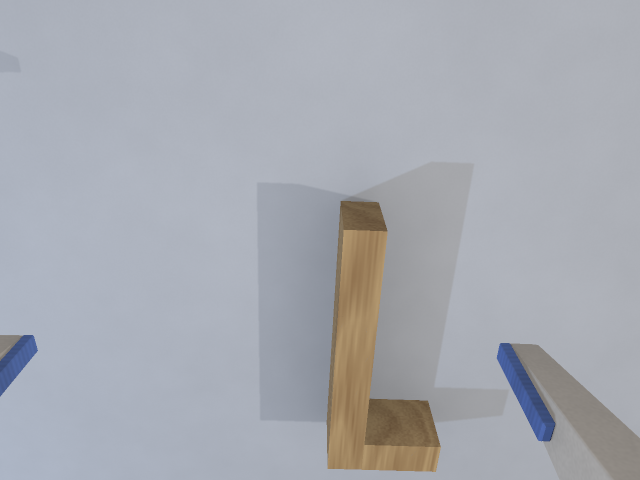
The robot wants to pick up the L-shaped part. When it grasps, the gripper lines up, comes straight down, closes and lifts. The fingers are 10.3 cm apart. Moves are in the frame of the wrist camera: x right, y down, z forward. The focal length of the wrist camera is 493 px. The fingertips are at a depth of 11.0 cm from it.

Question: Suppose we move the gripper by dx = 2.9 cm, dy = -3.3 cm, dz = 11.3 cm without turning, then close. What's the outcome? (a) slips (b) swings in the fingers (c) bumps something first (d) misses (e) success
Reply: e

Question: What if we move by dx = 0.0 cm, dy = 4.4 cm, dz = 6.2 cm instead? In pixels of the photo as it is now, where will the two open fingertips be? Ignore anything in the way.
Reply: (138, 432) and (434, 436)

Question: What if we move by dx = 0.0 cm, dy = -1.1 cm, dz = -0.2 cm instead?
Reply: (30, 292) and (501, 300)

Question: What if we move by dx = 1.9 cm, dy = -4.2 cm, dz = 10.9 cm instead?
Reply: (219, 197) and (451, 201)

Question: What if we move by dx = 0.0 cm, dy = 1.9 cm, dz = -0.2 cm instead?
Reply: (30, 429) and (501, 436)
